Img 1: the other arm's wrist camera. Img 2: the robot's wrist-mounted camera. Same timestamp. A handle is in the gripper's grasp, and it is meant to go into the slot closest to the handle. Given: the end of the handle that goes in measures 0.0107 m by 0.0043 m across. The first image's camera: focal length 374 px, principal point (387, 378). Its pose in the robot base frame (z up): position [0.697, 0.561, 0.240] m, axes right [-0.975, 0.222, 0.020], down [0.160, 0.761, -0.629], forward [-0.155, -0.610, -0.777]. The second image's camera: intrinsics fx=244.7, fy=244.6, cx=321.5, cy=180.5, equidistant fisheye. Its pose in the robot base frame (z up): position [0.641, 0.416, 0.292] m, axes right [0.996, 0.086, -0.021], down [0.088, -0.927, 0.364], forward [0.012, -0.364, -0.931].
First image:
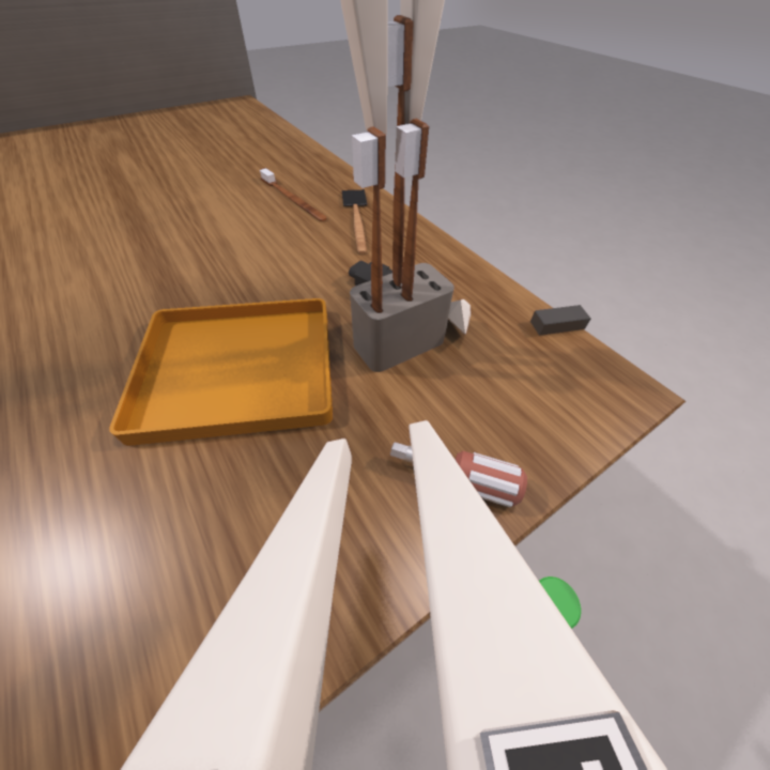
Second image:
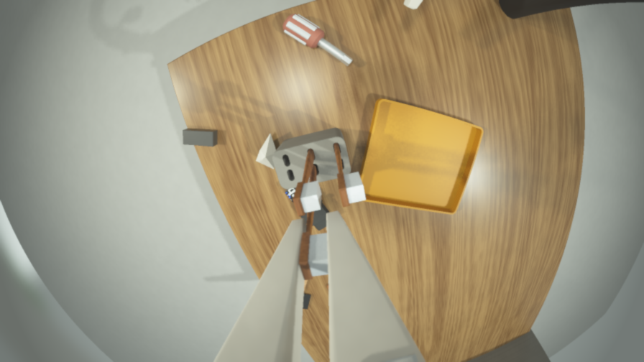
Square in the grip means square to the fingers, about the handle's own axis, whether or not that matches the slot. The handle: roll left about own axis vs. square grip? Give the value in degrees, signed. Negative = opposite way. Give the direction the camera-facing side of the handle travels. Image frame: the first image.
4
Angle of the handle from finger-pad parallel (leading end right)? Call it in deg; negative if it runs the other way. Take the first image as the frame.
0
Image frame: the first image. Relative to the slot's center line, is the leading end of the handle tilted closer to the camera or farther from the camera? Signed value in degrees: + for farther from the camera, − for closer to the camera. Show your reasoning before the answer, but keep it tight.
If it were straight, the handle would be seen about 53° from end-on
It's seen about 52° from end-on
Its back end leans 53 - 52 = 1° closer to the camera, so its leading end points farther from the camera
So: 1
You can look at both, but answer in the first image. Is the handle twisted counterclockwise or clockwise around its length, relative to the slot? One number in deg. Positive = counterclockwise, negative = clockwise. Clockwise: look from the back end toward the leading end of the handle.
-4
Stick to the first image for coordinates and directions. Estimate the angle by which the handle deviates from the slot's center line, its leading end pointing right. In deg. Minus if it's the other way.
1
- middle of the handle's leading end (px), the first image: (397, 284)
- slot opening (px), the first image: (395, 285)
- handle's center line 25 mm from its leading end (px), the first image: (397, 254)
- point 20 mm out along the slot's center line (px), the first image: (396, 261)
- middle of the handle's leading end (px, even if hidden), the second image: (314, 169)
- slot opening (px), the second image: (315, 169)
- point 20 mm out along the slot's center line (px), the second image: (314, 176)
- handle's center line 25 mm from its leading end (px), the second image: (313, 177)
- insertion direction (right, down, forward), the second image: [0.02, -0.36, 0.93]
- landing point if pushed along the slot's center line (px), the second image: (314, 168)
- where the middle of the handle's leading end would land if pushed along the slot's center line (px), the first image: (397, 285)
